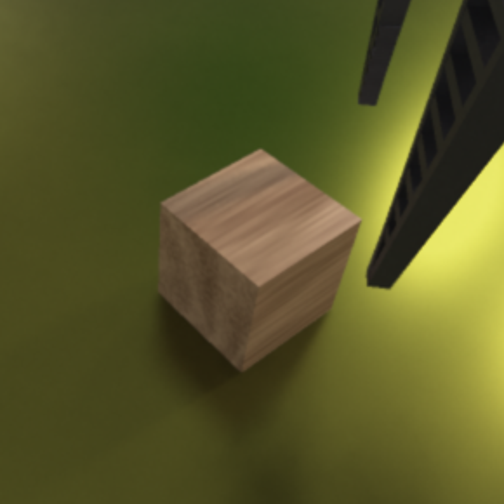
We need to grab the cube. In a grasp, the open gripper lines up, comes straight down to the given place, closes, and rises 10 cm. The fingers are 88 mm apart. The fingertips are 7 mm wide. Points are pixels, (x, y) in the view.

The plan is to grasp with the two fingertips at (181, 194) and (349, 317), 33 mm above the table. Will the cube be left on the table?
No.
